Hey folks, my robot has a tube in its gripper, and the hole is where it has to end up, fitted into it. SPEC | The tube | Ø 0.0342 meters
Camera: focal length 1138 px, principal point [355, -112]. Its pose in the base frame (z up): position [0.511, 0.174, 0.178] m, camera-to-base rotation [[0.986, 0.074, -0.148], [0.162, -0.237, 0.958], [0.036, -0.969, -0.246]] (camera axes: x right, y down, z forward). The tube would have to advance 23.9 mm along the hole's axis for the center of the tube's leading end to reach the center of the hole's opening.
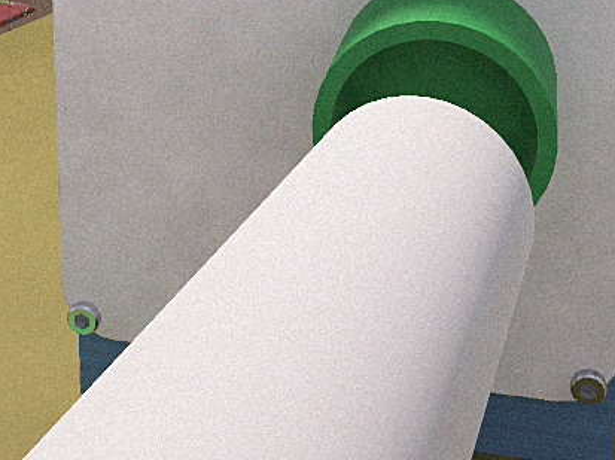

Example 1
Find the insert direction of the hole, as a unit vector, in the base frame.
[0.00, 1.00, 0.00]

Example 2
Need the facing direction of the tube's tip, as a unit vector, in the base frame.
[0.11, 0.99, -0.13]

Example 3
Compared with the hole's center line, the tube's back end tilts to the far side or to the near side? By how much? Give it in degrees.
near side, 6°

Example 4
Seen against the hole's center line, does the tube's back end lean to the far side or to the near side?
near side

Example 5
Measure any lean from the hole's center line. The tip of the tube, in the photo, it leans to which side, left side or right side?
right

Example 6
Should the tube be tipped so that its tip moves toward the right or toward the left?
Its tip should move toward the left.

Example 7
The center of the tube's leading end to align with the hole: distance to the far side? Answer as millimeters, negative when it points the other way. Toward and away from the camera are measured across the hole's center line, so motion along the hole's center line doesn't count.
0.0
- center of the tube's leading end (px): [416, 210]
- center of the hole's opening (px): [432, 137]
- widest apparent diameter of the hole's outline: 209 px
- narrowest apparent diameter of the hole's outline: 187 px
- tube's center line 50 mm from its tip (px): [314, 389]
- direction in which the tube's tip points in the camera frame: [0.26, -0.10, 0.96]
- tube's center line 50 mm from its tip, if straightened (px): [363, 454]
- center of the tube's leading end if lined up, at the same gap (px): [417, 210]
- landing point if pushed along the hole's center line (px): [432, 137]
